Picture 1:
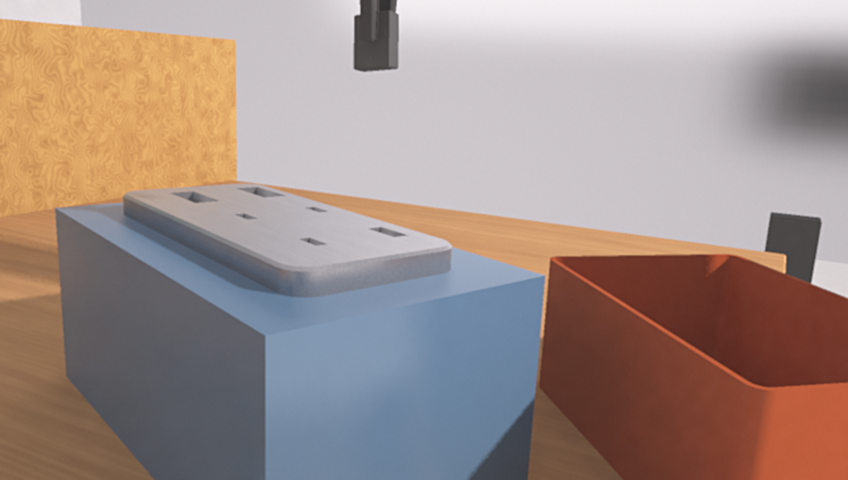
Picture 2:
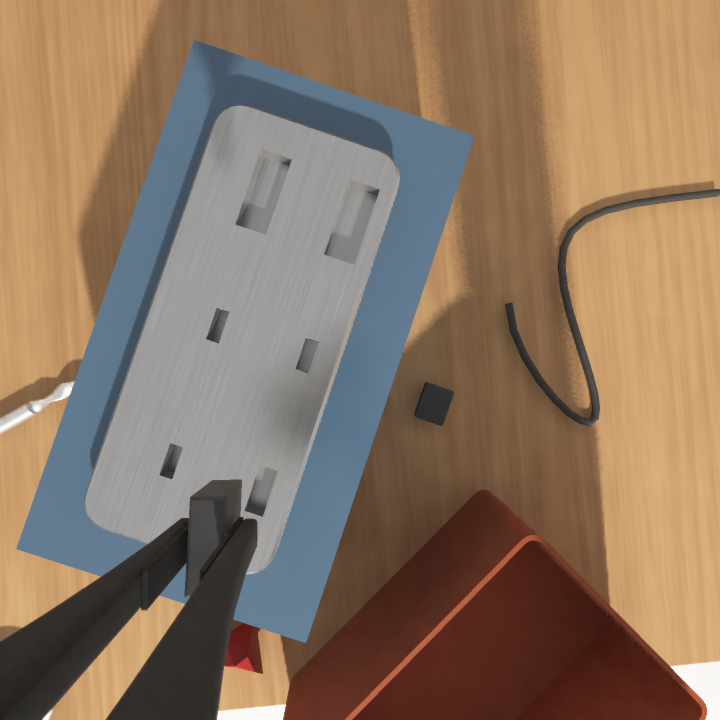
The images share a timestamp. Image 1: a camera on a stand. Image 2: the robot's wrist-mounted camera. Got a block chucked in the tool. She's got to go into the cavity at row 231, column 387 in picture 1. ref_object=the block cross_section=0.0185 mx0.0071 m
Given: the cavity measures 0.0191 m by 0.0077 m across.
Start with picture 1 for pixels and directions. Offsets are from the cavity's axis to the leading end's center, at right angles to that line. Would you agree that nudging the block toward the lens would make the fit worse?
No
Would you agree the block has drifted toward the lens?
No
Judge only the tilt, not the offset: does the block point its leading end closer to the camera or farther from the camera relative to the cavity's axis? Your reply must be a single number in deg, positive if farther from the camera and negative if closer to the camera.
-8.8
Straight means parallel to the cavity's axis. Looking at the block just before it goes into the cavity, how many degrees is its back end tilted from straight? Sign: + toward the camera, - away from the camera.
-8.8°
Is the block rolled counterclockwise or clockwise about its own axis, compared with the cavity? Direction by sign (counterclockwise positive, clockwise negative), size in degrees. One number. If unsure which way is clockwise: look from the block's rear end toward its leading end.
17.4
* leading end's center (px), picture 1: (375, 69)
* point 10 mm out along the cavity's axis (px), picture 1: (388, 209)
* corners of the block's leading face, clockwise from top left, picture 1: (355, 70), (388, 67), (396, 69), (363, 72)
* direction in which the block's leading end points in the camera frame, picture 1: [-0.02, 1.00, 0.07]
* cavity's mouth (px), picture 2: (261, 490)
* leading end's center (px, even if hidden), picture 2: (225, 518)
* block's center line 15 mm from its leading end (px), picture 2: (214, 535)
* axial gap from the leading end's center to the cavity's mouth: 68.3 mm
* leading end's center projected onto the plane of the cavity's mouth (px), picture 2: (274, 459)
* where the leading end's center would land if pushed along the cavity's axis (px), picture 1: (370, 225)
